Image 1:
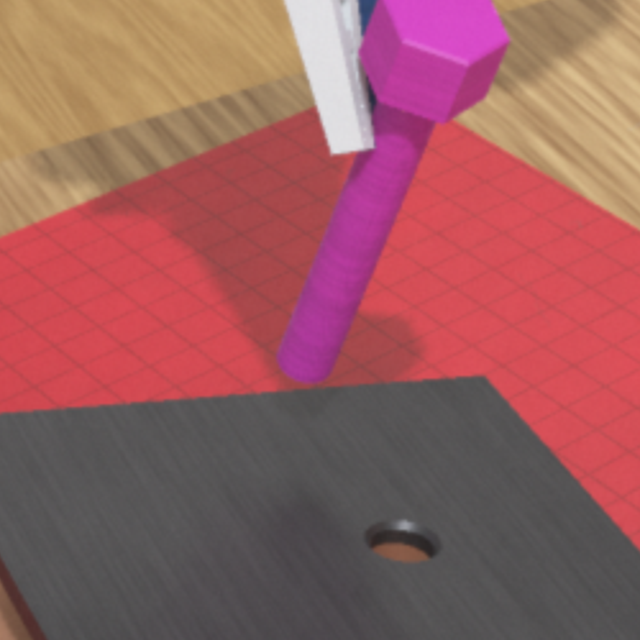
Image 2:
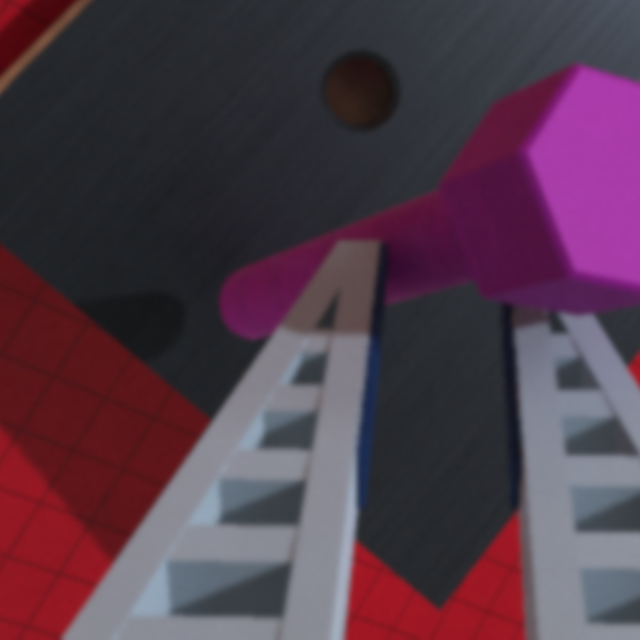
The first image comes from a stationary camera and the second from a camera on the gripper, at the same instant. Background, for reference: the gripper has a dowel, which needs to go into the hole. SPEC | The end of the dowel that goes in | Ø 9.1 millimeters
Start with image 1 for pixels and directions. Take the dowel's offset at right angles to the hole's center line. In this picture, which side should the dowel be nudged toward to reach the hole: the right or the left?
It should be nudged toward the right.
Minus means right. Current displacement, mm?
19.5 mm
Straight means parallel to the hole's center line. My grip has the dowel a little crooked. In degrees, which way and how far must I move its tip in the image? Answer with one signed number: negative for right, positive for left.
-9°
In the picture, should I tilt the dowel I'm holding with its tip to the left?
No
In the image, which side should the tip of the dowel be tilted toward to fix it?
Right
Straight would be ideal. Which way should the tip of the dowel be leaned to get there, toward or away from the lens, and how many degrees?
Toward the lens, 20°
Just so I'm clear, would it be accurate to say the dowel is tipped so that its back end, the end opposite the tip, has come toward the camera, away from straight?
Yes
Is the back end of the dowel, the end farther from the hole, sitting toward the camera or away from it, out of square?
Toward the camera
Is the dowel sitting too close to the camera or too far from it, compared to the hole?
Too far
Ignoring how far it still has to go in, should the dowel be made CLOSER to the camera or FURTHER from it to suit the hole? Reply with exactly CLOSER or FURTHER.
CLOSER
